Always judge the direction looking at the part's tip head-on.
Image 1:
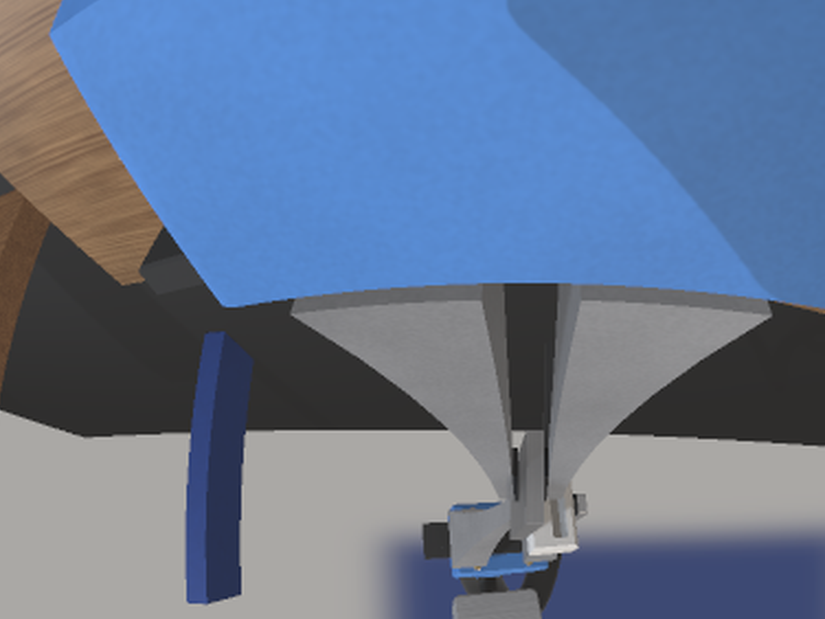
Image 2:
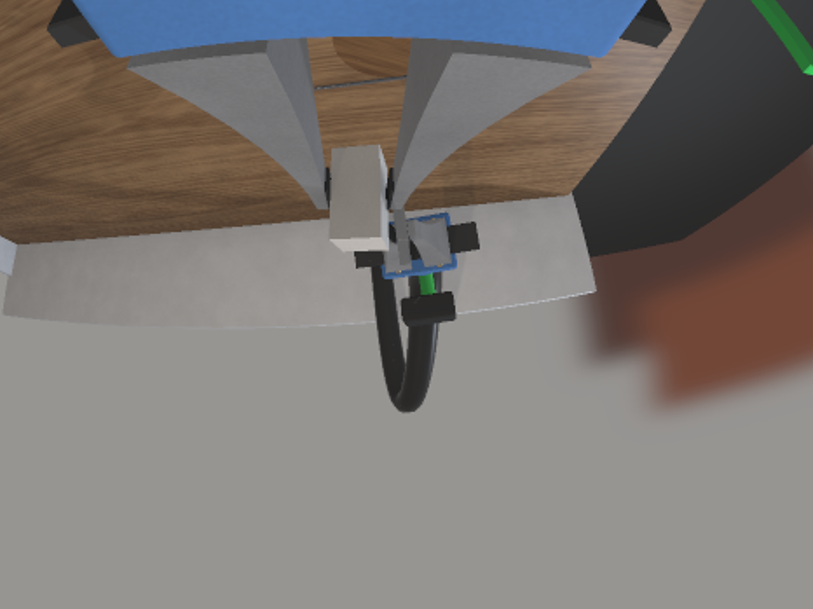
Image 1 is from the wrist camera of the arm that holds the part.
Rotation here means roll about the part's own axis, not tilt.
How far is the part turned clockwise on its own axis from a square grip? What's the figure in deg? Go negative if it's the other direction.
0

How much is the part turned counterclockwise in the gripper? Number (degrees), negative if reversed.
0
